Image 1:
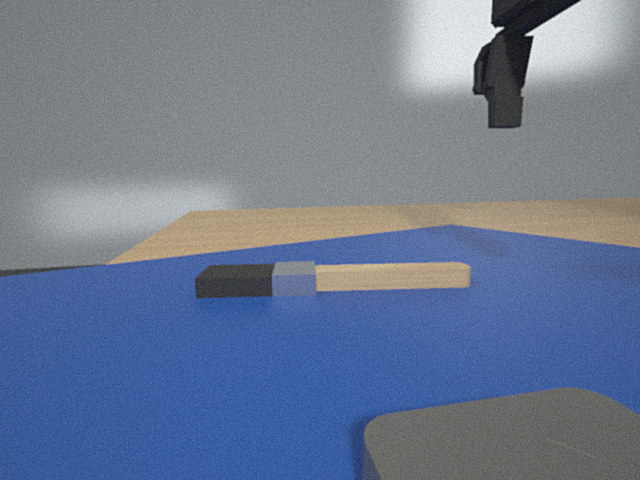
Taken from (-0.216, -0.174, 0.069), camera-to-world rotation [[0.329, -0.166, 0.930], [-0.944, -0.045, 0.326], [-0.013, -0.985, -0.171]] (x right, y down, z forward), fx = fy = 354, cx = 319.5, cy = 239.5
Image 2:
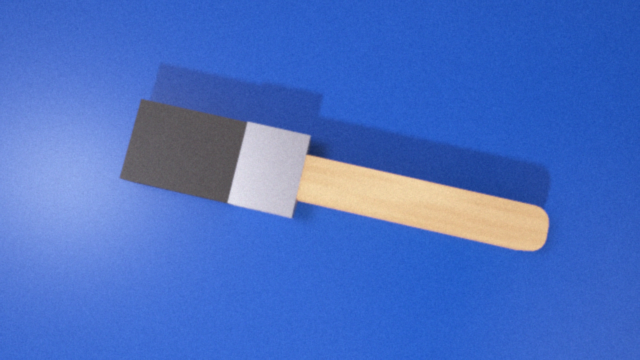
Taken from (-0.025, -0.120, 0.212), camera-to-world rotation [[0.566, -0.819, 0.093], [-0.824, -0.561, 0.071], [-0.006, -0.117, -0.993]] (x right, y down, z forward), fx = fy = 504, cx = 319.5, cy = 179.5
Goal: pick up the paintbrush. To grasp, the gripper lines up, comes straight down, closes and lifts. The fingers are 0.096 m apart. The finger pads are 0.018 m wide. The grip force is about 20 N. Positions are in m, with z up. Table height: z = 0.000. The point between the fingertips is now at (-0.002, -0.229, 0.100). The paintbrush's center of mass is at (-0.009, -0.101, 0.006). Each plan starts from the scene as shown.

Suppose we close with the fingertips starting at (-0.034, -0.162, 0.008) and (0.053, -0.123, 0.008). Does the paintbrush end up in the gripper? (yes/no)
yes

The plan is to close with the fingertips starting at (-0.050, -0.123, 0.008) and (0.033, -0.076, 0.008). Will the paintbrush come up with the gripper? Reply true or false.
true

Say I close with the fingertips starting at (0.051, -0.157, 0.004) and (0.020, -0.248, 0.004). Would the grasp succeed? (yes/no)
no
